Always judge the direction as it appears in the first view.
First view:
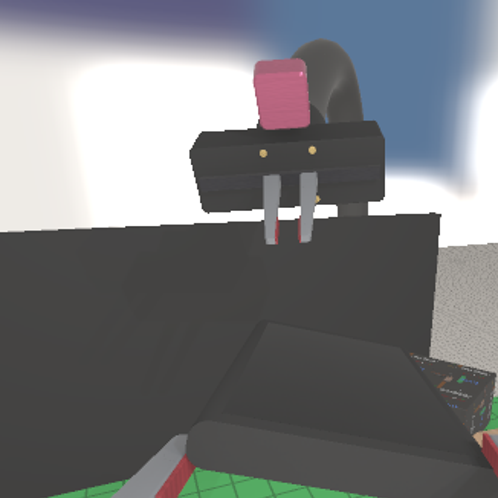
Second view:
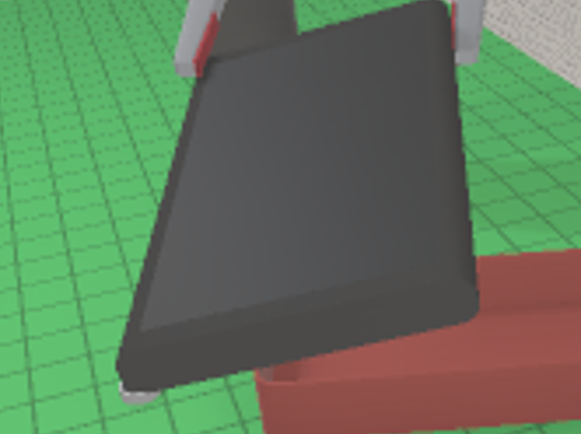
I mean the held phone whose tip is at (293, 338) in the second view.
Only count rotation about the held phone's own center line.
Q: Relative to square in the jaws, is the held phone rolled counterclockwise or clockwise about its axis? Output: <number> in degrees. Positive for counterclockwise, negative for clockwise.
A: -12

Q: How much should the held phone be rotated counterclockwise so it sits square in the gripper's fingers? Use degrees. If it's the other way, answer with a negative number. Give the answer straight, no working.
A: 12

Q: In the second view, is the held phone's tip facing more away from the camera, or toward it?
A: toward
